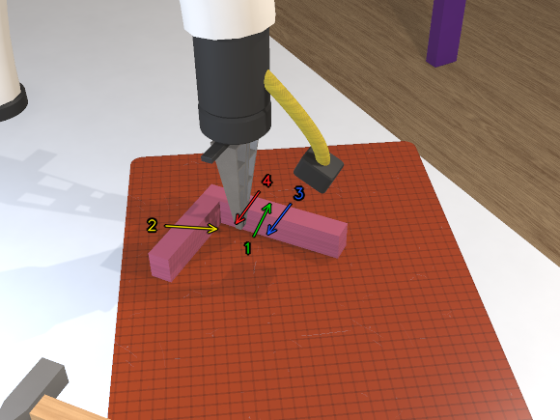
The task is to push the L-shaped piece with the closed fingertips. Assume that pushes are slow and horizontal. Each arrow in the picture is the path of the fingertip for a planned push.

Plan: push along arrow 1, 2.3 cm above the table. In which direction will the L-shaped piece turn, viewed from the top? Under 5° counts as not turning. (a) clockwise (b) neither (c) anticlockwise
c
